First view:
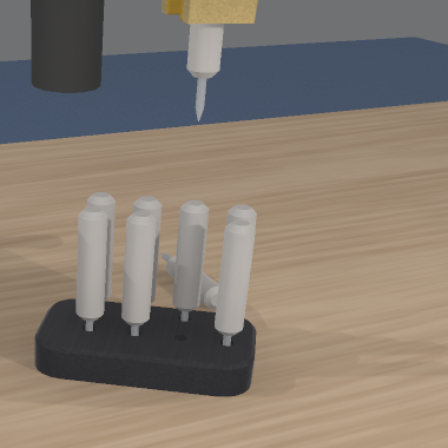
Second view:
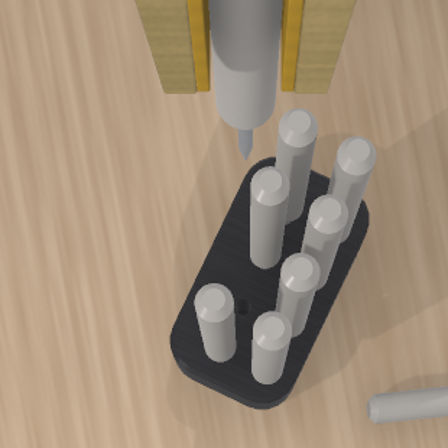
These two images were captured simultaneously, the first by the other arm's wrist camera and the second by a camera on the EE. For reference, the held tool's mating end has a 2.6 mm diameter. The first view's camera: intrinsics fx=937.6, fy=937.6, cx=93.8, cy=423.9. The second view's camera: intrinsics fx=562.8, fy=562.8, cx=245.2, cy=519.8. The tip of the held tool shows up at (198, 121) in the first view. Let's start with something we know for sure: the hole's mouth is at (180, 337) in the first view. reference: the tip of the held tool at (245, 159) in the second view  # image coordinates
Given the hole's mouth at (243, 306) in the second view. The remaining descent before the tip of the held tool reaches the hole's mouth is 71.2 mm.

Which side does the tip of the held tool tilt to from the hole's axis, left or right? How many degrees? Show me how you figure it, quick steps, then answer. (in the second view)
Tip at (245, 159)
30 mm back along its center line: (245, 12)
If it were straight, that would be at (245, 12)
The difference has a component of 0.0 px left
At about 7.66 px/mm, that's 0.0 / 7.66 = 0.0 mm
Its top leans asin(0.0 / 30) = 0° that way
=> 0°
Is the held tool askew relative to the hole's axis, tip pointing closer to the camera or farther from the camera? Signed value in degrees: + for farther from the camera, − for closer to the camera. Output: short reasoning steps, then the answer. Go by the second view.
Tip at (245, 159)
30 mm back along its center line: (245, 12)
If it were straight, that would be at (245, 12)
The difference has a component of 0.0 px closer to the camera
At about 7.66 px/mm, that's 0.0 / 7.66 = 0.0 mm
Its top leans asin(0.0 / 30) = 0° that way
=> 0
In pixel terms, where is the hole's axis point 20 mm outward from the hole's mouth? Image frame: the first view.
(185, 282)
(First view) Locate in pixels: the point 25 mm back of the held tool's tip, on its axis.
(206, 31)
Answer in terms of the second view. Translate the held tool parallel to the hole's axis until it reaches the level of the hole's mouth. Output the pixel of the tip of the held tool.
(245, 306)
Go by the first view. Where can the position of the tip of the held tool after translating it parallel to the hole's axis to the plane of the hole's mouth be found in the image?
(179, 336)
